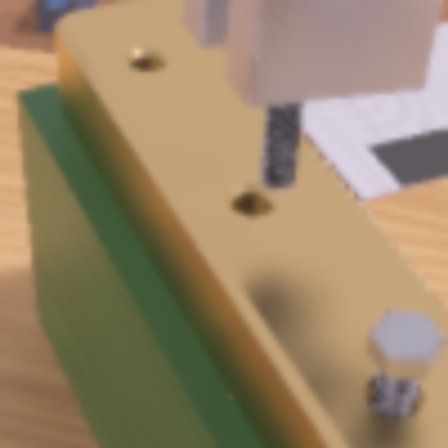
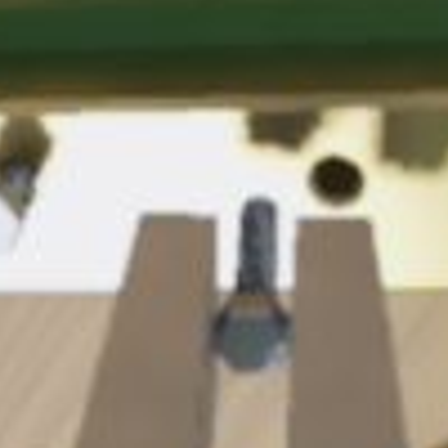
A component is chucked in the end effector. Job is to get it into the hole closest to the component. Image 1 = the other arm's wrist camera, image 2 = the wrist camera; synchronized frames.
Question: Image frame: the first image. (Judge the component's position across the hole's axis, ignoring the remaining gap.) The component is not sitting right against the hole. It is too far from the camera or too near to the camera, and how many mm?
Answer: Too near to the camera, by 6 mm.
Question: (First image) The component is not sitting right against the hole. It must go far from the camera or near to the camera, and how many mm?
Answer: Far from the camera, by 6 mm.
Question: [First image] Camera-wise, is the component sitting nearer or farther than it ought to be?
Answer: nearer
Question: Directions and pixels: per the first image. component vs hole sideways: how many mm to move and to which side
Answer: 3 mm, left
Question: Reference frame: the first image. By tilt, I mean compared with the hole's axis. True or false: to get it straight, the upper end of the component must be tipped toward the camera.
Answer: True
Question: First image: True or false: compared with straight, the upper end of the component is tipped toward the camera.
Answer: False
